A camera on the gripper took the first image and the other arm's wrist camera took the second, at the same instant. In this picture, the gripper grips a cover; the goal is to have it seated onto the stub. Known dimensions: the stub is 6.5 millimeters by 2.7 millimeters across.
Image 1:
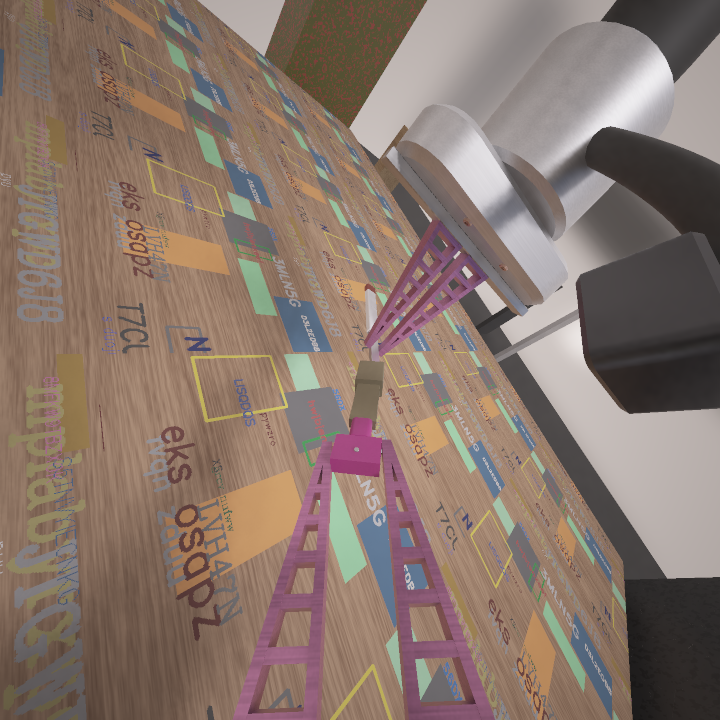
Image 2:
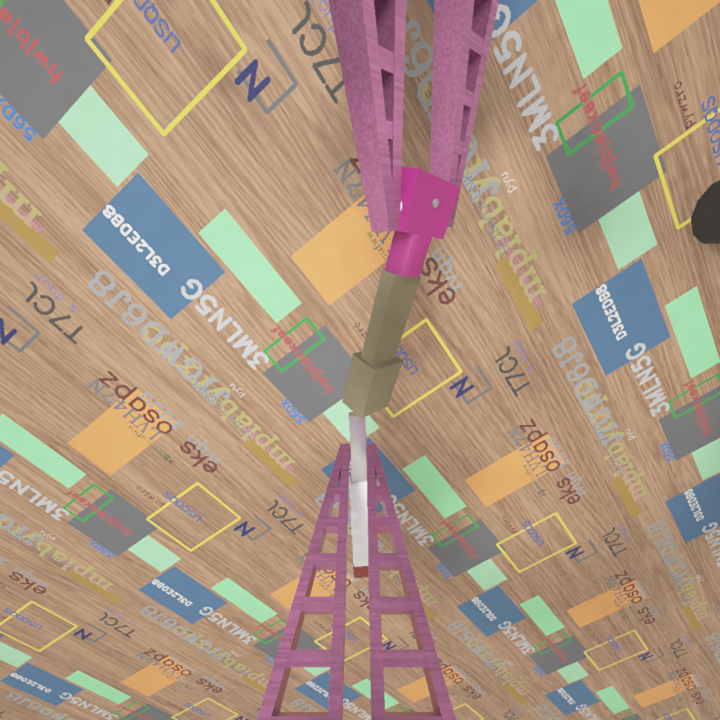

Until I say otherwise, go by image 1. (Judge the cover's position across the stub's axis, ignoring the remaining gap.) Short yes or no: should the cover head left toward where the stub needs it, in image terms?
No
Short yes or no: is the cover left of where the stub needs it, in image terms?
Yes
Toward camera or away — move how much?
3 mm away from the camera.
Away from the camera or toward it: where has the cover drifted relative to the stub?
Toward it
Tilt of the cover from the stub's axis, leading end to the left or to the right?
Right
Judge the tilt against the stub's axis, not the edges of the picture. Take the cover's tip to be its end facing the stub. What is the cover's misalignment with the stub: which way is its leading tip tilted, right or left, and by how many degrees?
Right, 6.6 degrees
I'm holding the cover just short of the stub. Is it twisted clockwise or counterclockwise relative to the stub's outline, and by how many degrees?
Counterclockwise, 38.5 degrees.
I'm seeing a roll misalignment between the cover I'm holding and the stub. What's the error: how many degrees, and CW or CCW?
38.5° CCW
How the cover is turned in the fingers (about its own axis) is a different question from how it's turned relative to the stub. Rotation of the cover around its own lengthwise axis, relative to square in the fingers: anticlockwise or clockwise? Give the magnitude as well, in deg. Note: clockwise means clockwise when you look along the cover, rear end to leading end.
Clockwise, 1.1°
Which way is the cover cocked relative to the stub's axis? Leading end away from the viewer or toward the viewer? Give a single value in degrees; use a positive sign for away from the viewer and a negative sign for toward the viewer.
12.3
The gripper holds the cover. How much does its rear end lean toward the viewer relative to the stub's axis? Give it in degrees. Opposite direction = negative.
12.3
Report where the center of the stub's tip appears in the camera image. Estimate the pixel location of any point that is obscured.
[374, 366]
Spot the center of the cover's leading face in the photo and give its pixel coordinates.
[372, 368]
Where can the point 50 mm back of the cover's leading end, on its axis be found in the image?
[361, 428]
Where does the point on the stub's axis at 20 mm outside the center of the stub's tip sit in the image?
[376, 390]
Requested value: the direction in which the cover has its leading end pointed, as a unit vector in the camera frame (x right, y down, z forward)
[0.13, -0.49, 0.86]
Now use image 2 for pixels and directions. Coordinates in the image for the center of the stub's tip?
[357, 413]
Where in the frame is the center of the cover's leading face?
[365, 404]
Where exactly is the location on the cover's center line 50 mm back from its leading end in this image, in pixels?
[404, 264]
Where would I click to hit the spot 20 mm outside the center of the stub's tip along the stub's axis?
[355, 365]
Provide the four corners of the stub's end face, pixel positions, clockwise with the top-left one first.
[348, 412], [365, 411], [366, 415], [348, 416]
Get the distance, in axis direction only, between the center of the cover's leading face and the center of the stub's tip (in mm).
5 mm
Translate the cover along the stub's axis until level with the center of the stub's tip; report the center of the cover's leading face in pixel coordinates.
[365, 414]
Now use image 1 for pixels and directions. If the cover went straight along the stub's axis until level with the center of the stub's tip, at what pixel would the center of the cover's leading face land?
[371, 363]
